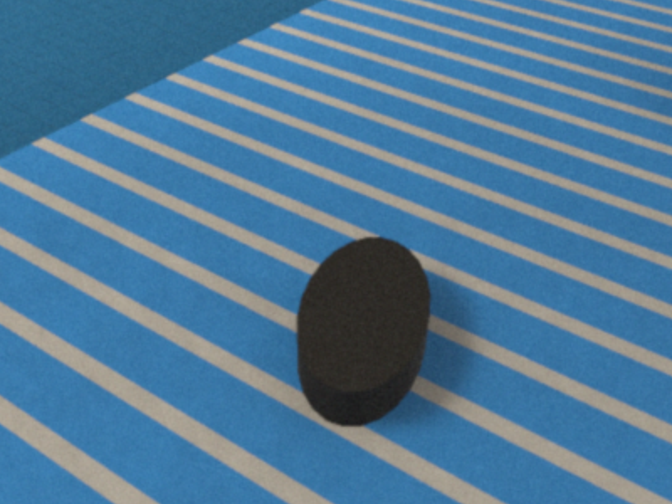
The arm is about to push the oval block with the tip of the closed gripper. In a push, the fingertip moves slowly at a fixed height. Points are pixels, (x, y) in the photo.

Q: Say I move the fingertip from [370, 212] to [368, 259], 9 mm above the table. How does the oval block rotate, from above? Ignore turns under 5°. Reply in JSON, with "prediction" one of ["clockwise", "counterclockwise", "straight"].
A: {"prediction": "straight"}

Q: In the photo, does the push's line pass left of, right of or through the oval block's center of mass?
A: Through it

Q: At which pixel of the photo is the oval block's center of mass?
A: [363, 323]

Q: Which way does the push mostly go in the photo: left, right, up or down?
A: down
